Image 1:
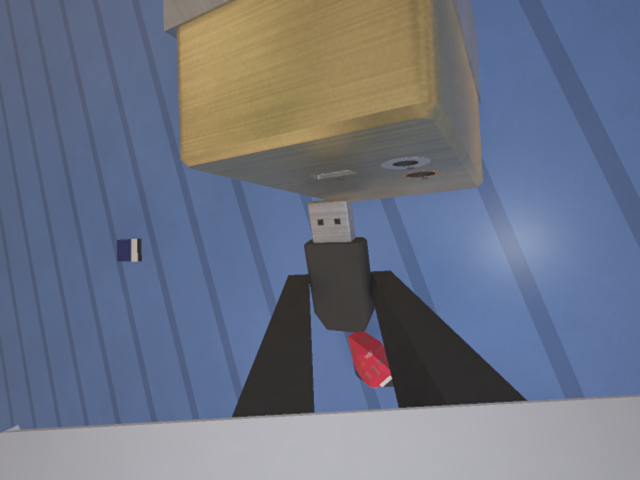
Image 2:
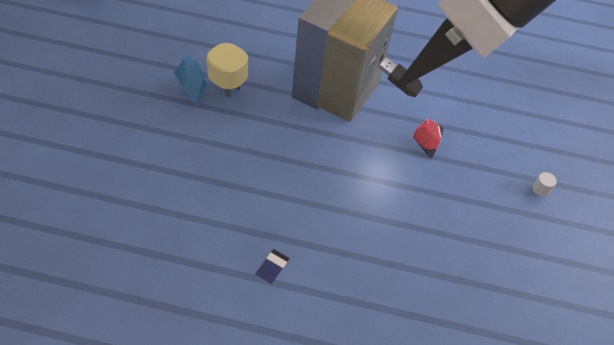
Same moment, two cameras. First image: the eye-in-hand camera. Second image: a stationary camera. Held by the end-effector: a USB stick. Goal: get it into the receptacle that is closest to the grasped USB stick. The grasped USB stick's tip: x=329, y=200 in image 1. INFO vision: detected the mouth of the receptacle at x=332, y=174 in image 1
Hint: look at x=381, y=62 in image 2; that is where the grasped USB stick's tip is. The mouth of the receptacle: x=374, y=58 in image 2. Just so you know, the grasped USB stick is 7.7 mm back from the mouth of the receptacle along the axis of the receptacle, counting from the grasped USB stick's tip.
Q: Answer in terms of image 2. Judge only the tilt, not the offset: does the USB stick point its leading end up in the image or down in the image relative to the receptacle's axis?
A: up
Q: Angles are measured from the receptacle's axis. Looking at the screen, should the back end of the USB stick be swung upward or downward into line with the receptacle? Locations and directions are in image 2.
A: upward
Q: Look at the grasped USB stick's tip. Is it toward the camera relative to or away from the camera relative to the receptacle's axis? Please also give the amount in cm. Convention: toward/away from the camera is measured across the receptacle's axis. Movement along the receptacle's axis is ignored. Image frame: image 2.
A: toward, 0.2 cm
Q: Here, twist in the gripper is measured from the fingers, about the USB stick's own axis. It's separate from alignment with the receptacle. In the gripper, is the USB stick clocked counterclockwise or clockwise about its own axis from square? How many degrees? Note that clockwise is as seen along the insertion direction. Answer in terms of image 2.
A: counterclockwise, 26°
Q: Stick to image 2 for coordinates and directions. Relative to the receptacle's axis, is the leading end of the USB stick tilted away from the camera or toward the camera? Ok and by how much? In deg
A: toward, 10°
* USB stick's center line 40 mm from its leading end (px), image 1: x=346, y=325
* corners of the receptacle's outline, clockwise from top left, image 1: x=309, y=176, x=349, y=169, x=356, y=173, x=317, y=179
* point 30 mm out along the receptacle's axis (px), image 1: x=337, y=277
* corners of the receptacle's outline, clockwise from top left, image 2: x=377, y=52, x=376, y=56, x=370, y=65, x=371, y=61
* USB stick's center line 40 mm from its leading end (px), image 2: x=418, y=91
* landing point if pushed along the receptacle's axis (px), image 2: x=373, y=58
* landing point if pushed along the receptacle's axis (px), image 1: x=328, y=174
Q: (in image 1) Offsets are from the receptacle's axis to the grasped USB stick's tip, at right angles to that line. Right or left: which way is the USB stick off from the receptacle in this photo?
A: It's off to the left.
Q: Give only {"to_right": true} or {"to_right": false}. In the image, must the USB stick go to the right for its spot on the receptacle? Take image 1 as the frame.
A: {"to_right": true}
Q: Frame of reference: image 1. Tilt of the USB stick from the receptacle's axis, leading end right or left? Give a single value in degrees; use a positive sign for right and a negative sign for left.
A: -5
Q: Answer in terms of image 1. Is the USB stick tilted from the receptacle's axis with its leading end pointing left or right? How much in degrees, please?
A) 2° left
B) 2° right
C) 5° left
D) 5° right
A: C
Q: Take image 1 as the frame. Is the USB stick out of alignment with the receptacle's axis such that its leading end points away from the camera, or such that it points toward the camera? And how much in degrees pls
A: toward, 17°
